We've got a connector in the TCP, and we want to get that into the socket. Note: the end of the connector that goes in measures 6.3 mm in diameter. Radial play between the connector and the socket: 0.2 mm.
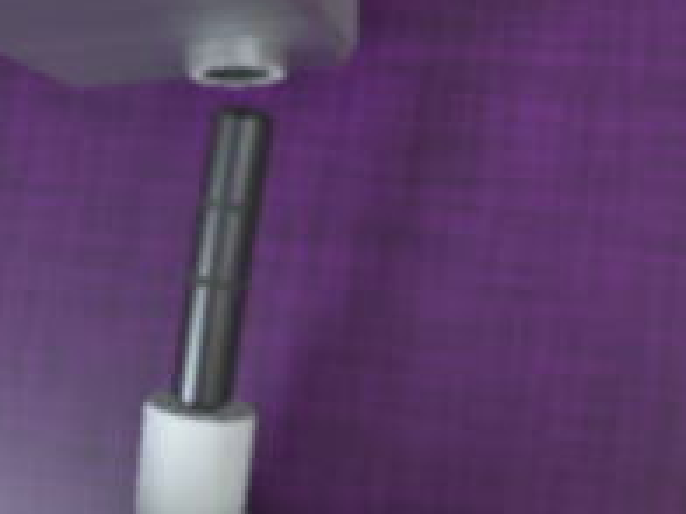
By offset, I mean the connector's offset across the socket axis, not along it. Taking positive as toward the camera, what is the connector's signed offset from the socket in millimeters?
-3.7 mm

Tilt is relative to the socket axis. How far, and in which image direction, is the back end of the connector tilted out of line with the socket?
9° to the left

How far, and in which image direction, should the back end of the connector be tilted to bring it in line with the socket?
9° to the right

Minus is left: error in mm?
0.9 mm

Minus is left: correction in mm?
-0.9 mm

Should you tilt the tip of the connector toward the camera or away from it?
away
